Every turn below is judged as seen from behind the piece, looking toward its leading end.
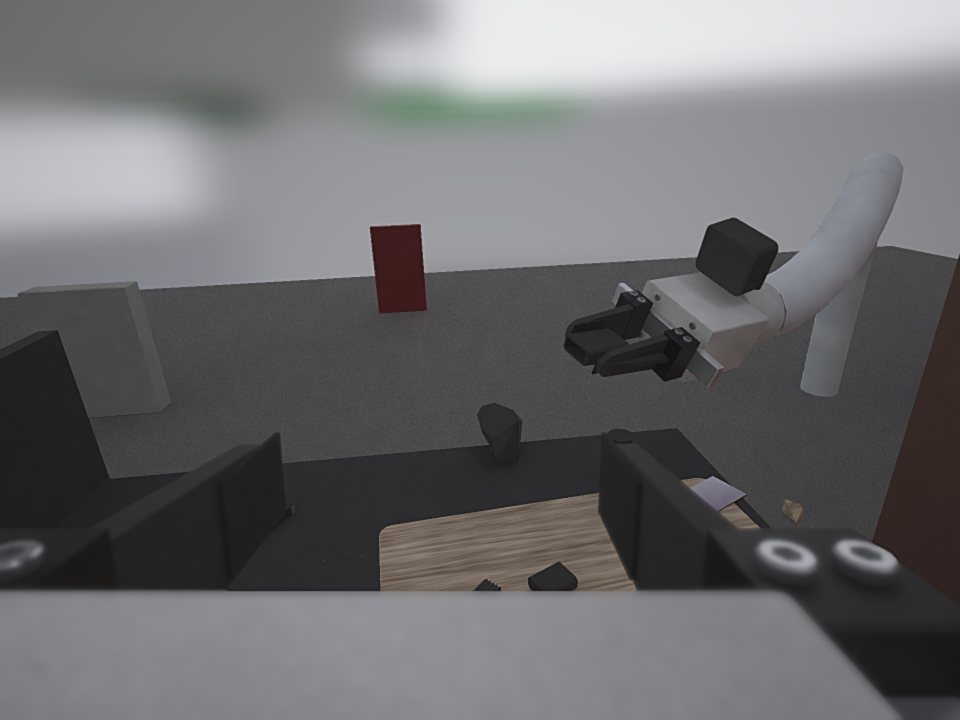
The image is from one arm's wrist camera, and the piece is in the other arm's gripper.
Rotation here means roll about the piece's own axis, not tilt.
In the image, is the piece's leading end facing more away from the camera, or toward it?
Toward
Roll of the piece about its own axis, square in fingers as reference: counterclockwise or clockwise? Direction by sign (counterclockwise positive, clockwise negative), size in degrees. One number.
-11
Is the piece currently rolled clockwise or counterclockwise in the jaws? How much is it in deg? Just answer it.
11° clockwise
